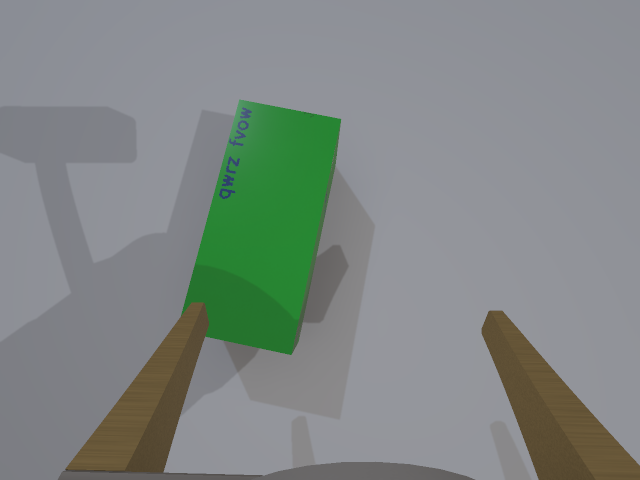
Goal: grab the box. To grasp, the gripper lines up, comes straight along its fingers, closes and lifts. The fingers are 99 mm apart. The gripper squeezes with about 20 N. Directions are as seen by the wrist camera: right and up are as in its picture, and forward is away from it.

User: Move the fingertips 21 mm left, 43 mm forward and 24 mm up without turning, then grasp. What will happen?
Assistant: It's held firmly, and lifts cleanly.

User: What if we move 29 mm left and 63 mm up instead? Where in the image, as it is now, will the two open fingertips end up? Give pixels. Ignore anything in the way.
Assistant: [124, 137] and [402, 144]

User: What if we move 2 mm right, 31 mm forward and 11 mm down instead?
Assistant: [234, 323] and [458, 329]
